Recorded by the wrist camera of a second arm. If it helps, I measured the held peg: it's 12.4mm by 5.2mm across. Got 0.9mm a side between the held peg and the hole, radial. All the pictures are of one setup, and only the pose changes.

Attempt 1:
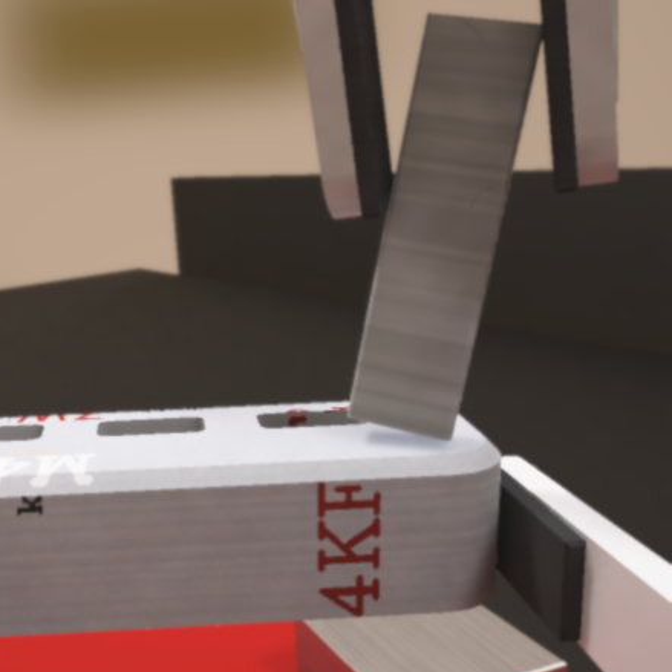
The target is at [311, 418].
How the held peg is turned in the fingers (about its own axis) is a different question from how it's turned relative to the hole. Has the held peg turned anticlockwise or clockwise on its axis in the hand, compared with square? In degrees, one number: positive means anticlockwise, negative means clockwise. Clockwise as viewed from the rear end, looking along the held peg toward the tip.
1

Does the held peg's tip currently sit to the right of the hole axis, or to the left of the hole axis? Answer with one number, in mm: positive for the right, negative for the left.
11.0

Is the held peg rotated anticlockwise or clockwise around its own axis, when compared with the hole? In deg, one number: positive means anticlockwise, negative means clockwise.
-23

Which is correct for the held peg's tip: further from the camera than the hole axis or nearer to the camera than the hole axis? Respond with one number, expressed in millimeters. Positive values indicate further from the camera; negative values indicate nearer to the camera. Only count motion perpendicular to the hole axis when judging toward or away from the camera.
-7.6

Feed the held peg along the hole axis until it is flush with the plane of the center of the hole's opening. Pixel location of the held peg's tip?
[399, 438]

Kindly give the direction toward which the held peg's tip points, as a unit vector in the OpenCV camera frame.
[-0.15, 0.96, 0.23]

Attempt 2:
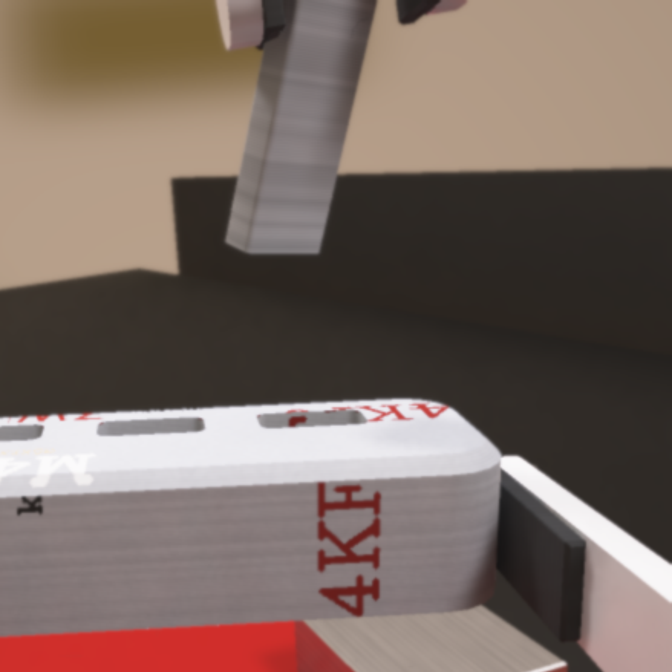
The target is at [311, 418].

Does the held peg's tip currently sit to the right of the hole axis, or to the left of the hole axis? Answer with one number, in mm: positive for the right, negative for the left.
-4.8

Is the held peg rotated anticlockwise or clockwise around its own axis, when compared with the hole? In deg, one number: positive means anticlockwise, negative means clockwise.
31

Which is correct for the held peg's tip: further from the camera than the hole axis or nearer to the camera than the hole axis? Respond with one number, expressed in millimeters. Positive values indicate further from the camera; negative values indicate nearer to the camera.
3.5

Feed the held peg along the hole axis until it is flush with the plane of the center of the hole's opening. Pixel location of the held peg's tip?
[275, 411]

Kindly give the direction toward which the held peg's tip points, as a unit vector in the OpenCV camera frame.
[-0.17, 0.92, 0.36]

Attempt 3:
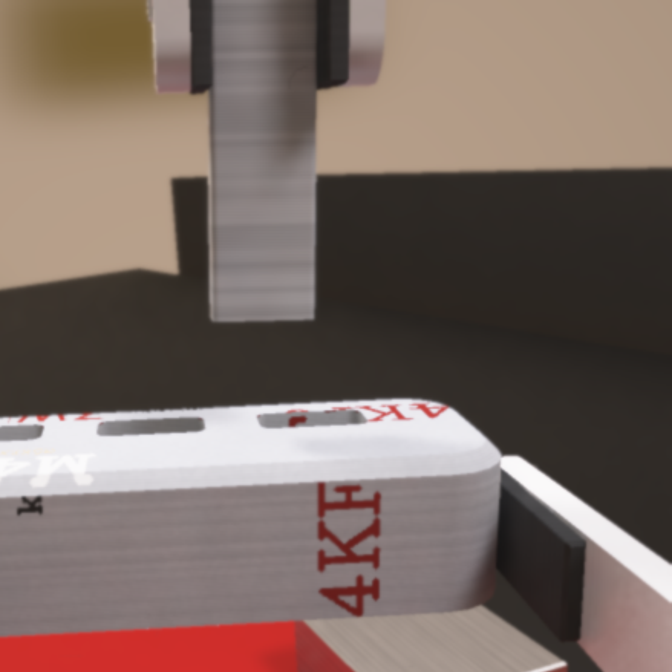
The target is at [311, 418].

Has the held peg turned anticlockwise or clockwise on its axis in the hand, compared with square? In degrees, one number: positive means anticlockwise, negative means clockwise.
0

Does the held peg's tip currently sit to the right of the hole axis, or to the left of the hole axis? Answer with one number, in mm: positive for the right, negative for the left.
-6.2

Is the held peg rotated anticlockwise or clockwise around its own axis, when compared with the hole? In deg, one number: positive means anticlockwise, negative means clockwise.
0

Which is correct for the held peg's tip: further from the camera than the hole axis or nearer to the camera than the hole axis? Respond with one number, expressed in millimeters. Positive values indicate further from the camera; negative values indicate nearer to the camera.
-5.1

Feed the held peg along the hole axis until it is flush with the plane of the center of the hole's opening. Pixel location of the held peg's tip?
[263, 430]

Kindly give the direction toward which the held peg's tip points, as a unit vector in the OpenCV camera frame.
[0.02, 0.98, 0.22]

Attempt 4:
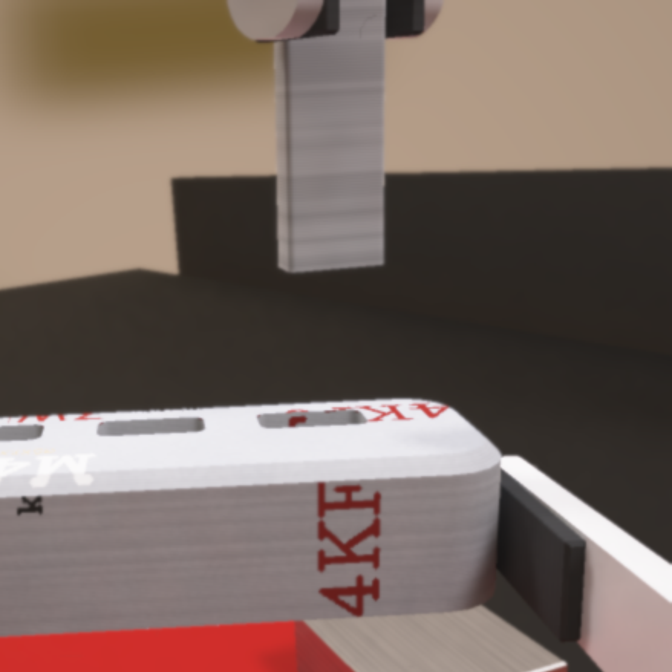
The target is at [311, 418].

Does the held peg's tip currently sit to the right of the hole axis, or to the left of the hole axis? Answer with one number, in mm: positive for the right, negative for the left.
2.5

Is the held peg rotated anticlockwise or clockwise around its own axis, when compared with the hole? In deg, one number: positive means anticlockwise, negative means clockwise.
9

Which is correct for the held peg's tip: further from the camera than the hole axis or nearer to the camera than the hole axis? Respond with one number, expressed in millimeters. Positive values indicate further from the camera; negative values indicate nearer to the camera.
0.0

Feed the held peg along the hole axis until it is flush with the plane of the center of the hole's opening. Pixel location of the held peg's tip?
[330, 418]

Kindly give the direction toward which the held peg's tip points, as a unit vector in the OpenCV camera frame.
[0.05, 0.96, 0.28]
